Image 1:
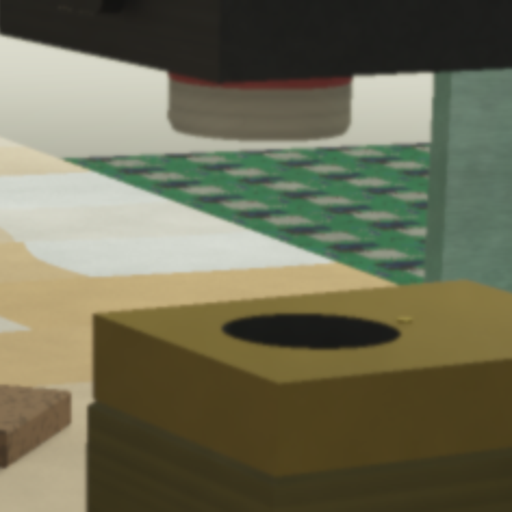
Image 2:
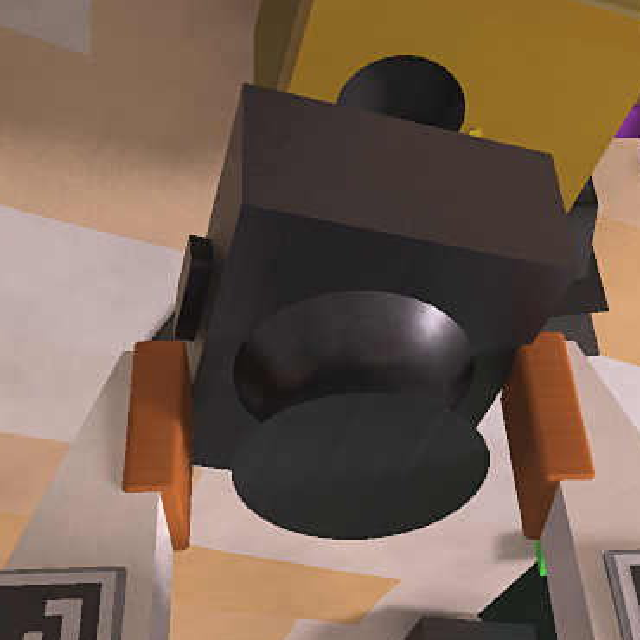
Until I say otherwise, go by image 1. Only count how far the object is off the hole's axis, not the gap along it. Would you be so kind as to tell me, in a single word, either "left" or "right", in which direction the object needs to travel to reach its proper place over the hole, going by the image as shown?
right
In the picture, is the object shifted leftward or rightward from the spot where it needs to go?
It's shifted leftward.
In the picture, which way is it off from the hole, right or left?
left
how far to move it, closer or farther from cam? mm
farther, 8 mm
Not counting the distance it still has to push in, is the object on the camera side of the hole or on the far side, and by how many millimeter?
On the camera side, 8 mm.
